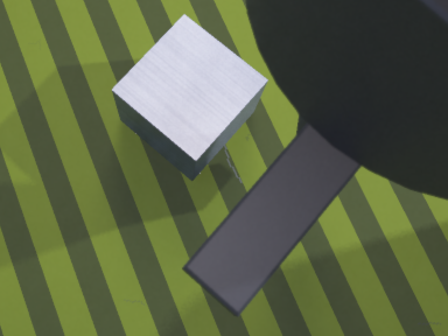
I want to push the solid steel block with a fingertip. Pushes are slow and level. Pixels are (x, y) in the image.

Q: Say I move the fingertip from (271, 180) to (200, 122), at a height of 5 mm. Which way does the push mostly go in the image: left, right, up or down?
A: left

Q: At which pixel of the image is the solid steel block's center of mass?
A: (188, 101)

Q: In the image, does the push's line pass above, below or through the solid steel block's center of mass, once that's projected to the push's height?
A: Through it

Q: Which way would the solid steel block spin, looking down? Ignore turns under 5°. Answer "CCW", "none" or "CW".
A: none
